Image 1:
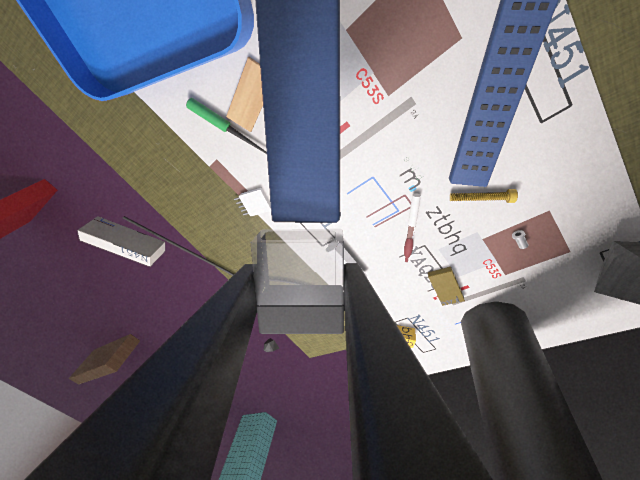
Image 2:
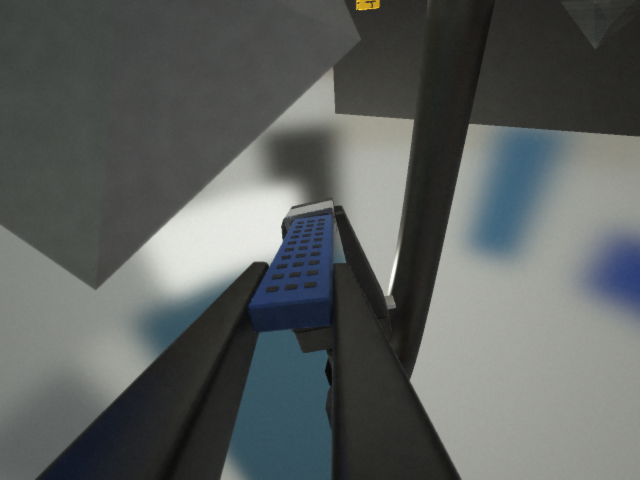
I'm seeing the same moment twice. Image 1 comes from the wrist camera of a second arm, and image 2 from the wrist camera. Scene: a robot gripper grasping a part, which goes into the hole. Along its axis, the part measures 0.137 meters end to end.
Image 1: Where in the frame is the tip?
x=306, y=220

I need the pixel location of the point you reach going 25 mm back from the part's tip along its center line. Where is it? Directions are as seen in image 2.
x=311, y=232

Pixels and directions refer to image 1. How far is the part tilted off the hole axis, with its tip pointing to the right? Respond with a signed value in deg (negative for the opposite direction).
0

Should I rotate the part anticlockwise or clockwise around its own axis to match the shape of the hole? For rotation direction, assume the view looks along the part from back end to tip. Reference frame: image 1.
anticlockwise

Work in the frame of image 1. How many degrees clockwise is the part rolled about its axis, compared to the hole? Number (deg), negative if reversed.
5

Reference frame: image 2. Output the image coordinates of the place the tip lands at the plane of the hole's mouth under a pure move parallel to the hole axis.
x=314, y=221

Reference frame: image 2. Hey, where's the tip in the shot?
x=313, y=223

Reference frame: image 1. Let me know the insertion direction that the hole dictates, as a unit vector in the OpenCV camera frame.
[0.02, 0.95, 0.30]

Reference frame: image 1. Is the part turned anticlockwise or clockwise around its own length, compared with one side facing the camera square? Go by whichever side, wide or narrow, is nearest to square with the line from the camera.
clockwise

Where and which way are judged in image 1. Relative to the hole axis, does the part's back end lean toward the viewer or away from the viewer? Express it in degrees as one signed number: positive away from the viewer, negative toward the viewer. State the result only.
0

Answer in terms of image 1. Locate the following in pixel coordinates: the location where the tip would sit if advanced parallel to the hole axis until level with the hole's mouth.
x=307, y=233

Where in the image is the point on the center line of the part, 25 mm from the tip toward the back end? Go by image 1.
x=304, y=165

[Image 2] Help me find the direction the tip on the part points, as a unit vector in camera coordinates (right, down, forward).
[0.05, -0.31, 0.95]

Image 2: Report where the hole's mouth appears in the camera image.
x=310, y=225

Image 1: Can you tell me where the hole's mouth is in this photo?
x=299, y=235

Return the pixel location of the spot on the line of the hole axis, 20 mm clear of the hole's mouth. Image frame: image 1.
x=297, y=192

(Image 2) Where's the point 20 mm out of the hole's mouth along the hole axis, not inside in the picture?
x=308, y=231

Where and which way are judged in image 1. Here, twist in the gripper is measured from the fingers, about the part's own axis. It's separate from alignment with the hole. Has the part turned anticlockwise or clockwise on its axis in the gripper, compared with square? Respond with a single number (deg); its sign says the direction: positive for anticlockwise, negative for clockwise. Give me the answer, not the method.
8

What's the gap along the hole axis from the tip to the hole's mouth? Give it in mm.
6.7 mm

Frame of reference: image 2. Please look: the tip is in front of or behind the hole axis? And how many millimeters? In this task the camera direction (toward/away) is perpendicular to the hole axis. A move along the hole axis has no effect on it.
3.6 mm in front

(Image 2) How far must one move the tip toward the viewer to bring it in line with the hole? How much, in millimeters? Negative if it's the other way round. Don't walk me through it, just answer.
-3.6

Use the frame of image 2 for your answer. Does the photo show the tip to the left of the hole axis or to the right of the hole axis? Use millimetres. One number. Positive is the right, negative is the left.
2.3
